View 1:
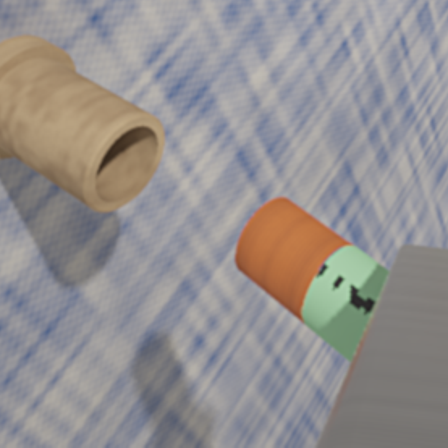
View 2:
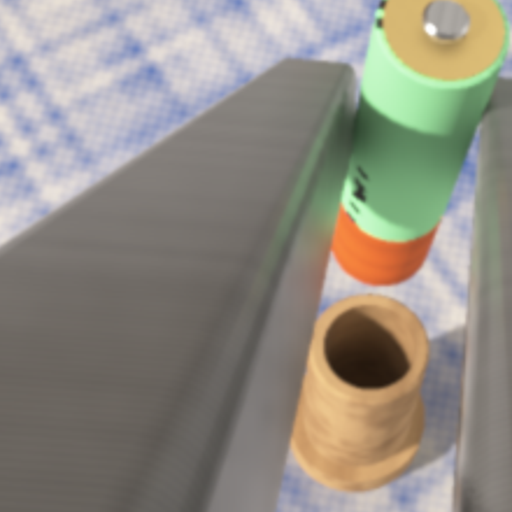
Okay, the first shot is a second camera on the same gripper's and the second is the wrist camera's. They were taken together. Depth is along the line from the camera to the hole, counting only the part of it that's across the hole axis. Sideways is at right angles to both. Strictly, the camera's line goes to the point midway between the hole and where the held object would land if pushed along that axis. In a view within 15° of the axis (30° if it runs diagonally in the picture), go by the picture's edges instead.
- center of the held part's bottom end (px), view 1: [263, 233]
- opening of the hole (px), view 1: [127, 163]
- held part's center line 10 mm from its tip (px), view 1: [316, 273]
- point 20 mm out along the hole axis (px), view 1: [225, 223]
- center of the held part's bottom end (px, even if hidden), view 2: [379, 241]
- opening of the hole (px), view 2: [370, 346]
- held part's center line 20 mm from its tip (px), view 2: [404, 160]
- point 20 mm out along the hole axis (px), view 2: [383, 275]
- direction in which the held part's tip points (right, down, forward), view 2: [-0.22, 0.37, 0.90]
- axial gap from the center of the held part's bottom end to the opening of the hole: 25.8 mm
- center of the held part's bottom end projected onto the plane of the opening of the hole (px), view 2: [363, 337]
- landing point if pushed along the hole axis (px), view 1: [134, 155]

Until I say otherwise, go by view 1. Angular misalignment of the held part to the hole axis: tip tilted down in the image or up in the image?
up

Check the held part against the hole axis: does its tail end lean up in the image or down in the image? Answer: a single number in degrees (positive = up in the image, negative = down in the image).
-5

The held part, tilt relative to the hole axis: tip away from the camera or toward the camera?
away

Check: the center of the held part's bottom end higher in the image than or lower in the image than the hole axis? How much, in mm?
1.4 mm higher

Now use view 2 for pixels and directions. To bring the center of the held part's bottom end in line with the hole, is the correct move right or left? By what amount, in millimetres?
1.0 mm right
